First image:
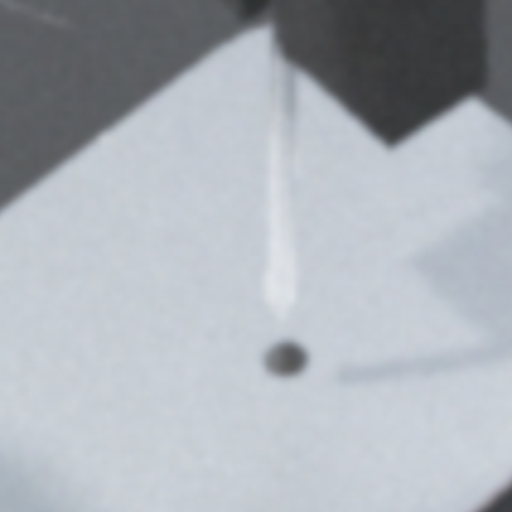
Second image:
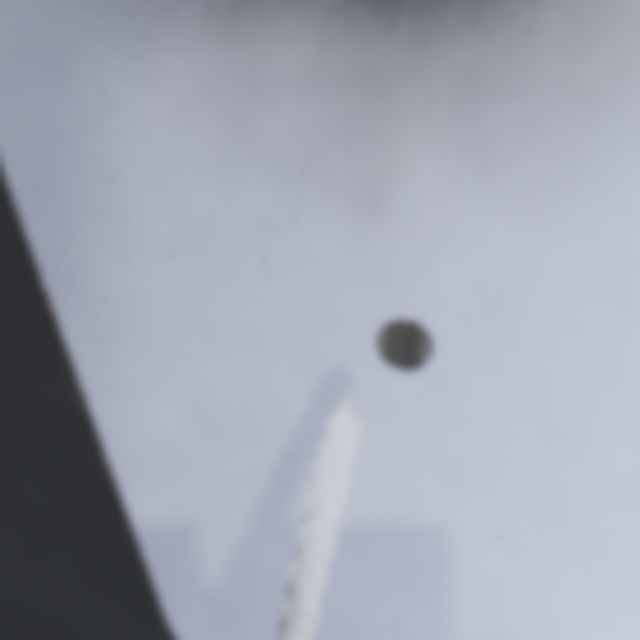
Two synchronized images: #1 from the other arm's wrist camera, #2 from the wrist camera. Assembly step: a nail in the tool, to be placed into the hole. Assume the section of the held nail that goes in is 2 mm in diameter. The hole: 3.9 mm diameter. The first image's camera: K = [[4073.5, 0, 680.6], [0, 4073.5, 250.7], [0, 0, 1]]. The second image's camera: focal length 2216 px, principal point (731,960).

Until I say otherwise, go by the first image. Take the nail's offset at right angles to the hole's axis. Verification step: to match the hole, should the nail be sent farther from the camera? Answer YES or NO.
YES

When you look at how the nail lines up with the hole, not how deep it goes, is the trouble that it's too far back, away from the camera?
No

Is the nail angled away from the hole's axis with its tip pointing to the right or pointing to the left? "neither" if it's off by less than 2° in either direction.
left

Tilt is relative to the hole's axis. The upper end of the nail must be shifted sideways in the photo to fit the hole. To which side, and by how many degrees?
Left, 4°
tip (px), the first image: (281,320)
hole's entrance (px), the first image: (285,359)
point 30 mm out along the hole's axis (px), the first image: (265,122)
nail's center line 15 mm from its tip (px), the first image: (282,200)
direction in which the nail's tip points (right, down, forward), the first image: [-0.08, 0.64, 0.77]
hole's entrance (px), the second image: (405,345)
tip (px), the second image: (351,397)
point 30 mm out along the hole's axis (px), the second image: (352,633)
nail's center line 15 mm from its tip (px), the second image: (314,553)
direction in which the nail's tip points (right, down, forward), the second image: [0.03, -0.76, 0.65]
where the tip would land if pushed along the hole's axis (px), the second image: (367,322)
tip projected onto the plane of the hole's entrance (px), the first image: (287,386)
